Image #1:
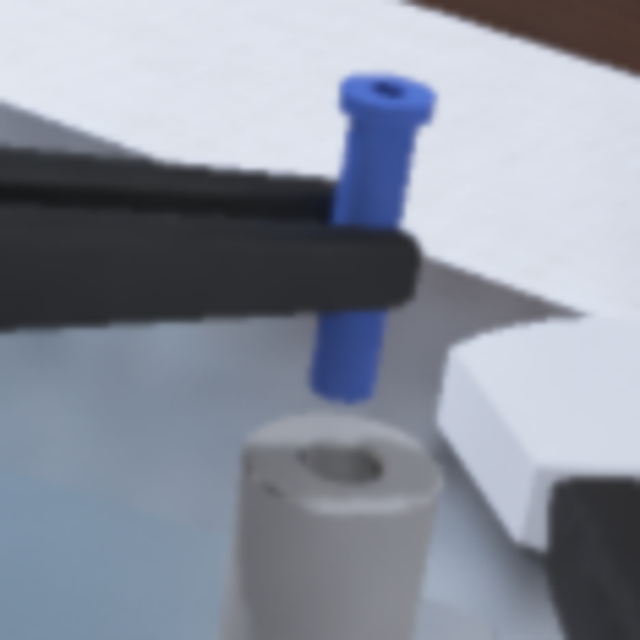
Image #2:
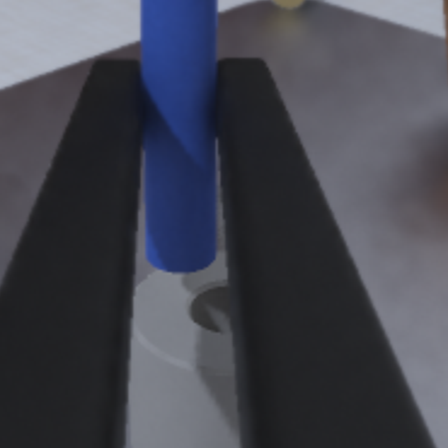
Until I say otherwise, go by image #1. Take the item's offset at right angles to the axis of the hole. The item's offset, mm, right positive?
-1 mm
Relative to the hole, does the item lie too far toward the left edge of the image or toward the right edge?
It lies too far toward the left edge.
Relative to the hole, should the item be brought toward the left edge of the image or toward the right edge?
It should be brought toward the right edge.
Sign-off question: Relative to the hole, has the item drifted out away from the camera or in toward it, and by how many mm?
Out away from the camera, 4 mm
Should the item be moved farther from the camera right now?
No
